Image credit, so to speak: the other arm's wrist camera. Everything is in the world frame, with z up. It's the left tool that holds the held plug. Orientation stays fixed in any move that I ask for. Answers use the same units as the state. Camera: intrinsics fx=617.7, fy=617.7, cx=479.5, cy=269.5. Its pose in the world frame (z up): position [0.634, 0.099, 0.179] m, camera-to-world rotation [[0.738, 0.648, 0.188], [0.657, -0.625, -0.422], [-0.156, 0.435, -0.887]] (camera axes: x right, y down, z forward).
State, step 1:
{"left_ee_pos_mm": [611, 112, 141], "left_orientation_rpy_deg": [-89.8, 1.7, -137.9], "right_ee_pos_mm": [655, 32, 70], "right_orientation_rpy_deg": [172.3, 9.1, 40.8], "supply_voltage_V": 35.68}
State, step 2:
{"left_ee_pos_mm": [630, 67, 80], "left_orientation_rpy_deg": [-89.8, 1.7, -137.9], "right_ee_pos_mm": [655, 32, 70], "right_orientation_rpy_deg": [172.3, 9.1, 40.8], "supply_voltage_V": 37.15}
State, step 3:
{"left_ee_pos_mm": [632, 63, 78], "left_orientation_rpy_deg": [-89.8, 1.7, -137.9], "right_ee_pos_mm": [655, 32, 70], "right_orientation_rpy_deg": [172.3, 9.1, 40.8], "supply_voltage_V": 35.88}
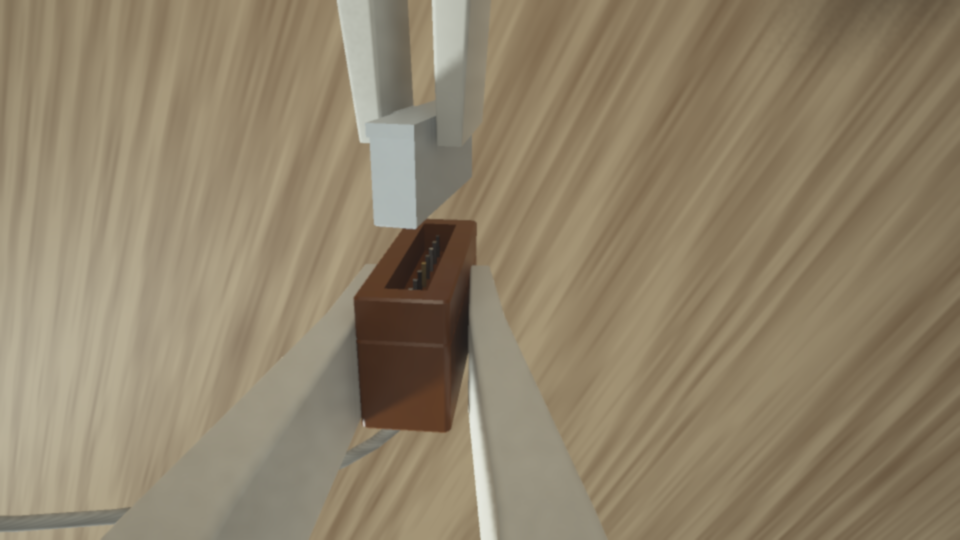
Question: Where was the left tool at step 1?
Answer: [611, 112, 141]
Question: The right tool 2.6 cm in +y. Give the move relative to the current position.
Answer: [0, 26, 0]
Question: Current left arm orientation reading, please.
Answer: [-89.8, 1.7, -137.9]
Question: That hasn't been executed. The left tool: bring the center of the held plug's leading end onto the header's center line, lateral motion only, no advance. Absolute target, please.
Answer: [631, 62, 76]
